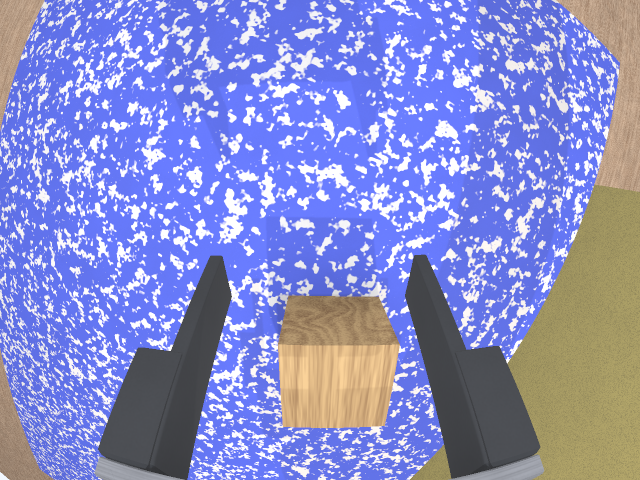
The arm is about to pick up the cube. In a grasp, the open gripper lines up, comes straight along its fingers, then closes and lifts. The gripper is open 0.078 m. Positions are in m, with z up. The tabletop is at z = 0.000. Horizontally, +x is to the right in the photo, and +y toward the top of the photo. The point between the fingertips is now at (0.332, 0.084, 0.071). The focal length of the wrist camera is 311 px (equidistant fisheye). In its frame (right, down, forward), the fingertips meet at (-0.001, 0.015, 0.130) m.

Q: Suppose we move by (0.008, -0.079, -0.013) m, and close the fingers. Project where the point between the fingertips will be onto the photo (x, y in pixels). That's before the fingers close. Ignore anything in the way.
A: (332, 396)

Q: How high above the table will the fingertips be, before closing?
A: 0.058 m

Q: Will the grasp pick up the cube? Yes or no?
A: Yes

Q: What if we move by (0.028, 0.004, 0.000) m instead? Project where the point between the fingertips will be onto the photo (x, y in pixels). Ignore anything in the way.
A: (384, 266)
